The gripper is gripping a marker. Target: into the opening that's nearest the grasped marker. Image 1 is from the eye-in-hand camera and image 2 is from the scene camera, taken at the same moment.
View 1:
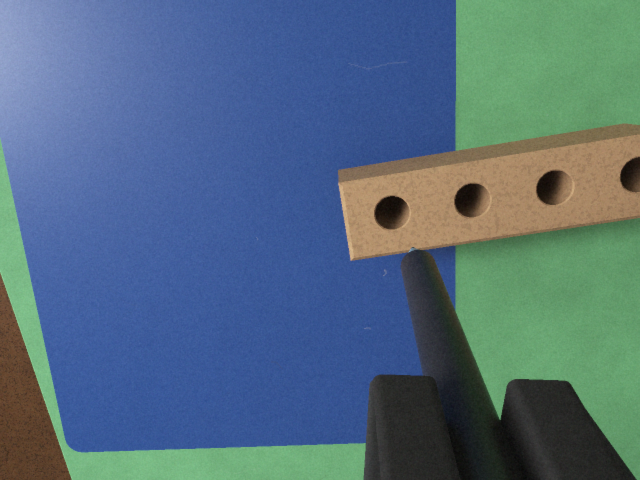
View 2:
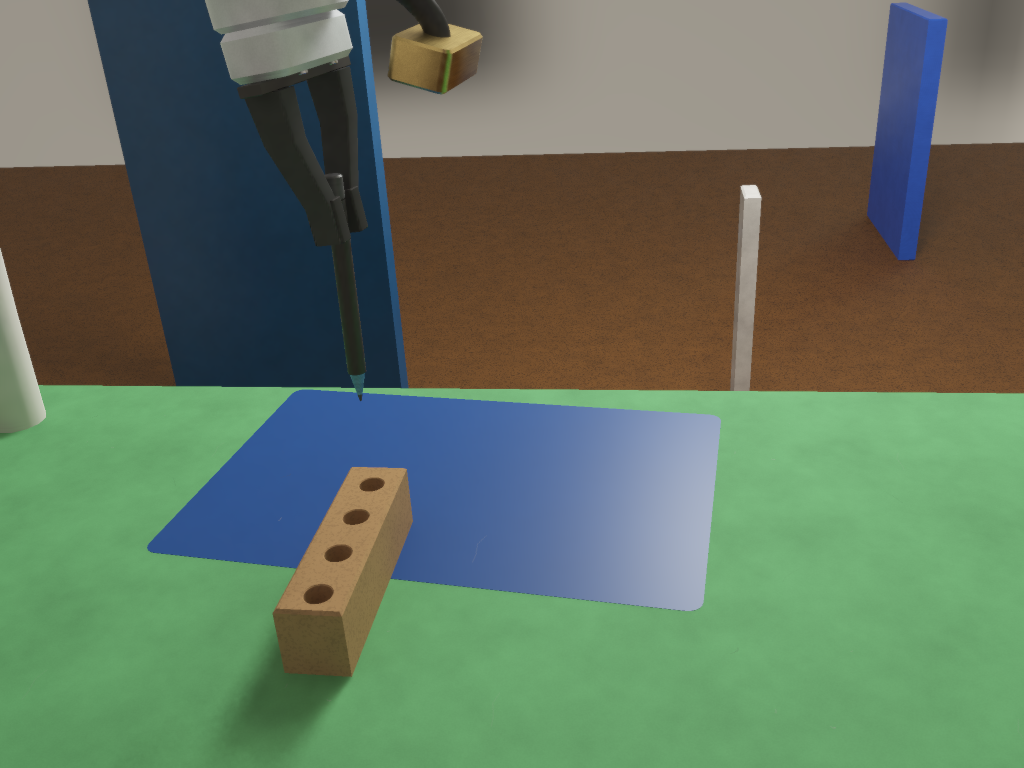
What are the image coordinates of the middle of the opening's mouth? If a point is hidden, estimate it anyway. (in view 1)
[392, 213]
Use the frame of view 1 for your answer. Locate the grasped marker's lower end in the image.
[412, 248]
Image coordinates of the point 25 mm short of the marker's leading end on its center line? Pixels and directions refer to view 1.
[419, 271]
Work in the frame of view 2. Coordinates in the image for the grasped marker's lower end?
[360, 400]
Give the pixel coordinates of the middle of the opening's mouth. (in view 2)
[371, 484]
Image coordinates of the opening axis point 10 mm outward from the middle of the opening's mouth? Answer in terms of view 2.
[369, 471]
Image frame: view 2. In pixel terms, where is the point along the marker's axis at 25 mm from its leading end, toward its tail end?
[356, 363]
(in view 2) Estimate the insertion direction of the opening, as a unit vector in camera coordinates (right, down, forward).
[0.05, 0.90, 0.44]
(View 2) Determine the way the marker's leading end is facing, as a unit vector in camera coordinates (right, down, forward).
[0.05, 0.92, 0.40]
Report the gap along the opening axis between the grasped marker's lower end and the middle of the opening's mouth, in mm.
62.1
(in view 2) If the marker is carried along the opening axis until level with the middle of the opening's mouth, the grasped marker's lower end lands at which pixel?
[372, 485]
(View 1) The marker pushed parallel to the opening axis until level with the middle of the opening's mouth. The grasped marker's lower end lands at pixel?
[394, 210]
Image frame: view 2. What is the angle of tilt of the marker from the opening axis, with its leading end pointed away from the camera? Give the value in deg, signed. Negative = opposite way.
-3
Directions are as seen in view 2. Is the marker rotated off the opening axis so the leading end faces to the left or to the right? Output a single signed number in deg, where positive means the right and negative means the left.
-1
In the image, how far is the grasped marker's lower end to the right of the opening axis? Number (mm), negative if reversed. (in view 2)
0.5
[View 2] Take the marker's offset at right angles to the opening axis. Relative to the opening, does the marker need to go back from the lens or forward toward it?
Back from the lens, 1.5 mm.
